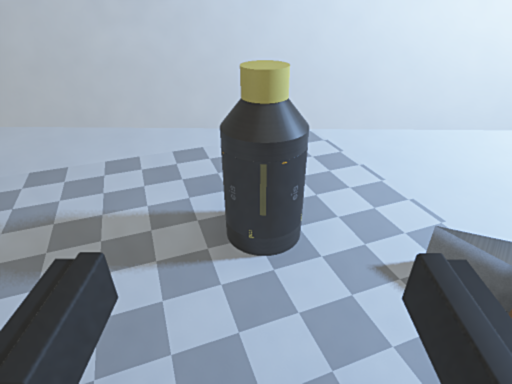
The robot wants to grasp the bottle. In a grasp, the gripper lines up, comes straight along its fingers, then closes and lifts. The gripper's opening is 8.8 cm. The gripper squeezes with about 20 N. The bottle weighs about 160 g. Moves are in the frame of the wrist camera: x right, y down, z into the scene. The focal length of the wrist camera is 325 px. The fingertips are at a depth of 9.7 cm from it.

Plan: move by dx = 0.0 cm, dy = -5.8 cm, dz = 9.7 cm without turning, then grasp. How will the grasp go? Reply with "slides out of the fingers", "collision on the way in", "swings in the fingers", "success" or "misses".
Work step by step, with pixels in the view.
Open fingertips: (184, 136) and (332, 136)
Their height above the table: 7.7 cm
Way in: clear.
The fingers overlap it by 2.0 cm from their tips.
Width at the pads: 5.0 cm
Once gripped, the pads press on it about 20° from head-on.
Weight: about 160 g
Center of mass: (263, 172)
The pads can hold that.
Answer: success

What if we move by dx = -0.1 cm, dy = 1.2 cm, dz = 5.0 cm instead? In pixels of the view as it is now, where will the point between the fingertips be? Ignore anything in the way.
(256, 274)

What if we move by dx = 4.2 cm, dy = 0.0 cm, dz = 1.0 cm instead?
(387, 268)
